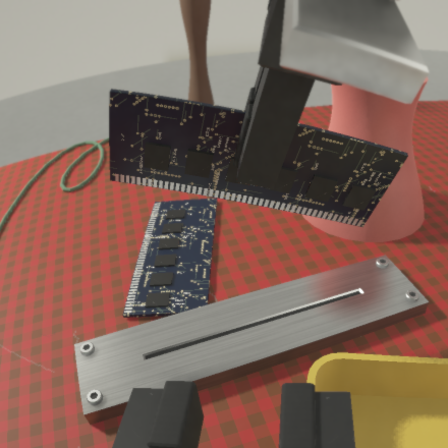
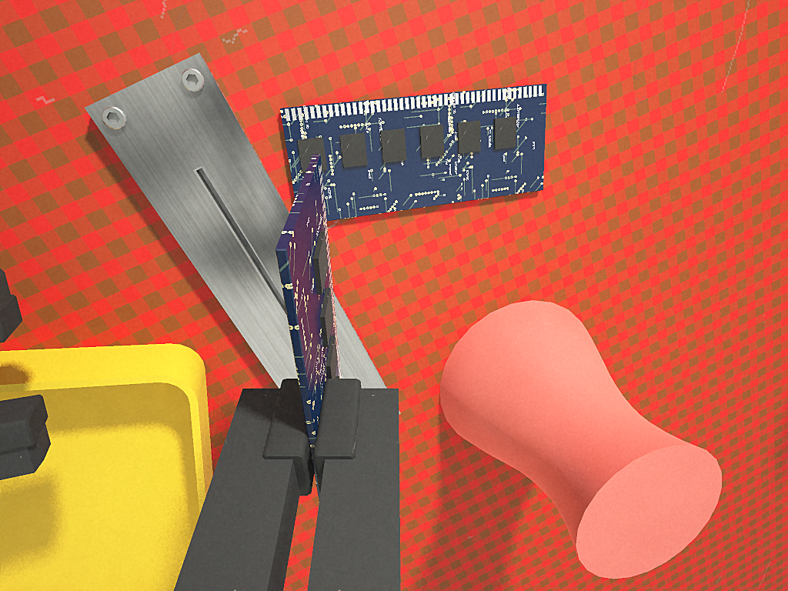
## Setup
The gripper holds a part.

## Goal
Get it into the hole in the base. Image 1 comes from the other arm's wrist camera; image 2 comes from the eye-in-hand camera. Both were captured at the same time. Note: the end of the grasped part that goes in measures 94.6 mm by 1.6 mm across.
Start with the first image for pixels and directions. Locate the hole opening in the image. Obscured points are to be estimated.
[258, 322]

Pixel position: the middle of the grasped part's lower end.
[239, 200]

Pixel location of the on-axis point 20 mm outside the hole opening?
[257, 284]

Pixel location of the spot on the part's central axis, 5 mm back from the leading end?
[242, 191]

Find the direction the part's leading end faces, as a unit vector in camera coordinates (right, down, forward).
[-0.30, 0.49, 0.82]

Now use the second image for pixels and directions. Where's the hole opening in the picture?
[276, 294]

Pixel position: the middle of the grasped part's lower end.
[334, 329]

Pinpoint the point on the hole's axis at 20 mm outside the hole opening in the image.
[278, 316]

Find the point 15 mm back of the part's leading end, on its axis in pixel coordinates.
[327, 370]

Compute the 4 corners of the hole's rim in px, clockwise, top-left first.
[199, 177], [205, 174], [336, 386], [332, 388]

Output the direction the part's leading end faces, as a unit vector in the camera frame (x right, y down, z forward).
[0.00, -0.59, 0.80]

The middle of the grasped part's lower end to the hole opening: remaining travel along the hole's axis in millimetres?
47.6 mm

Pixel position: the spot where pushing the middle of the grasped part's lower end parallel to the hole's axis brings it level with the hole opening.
[315, 273]

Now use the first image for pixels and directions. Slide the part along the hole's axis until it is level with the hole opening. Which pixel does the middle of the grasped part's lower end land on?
[245, 297]

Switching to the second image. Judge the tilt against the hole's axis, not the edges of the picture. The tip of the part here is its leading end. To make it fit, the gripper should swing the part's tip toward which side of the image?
Left

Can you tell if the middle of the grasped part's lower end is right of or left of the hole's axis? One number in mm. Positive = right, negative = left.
14.6

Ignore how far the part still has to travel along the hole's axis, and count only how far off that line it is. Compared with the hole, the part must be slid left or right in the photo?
Left

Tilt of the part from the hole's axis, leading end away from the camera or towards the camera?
towards

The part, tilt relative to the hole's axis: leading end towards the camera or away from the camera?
towards

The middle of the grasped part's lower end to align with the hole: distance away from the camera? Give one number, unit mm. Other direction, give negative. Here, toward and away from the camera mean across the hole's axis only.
4.7

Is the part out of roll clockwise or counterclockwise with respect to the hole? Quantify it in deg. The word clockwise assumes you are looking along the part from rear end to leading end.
clockwise, 22.4 degrees
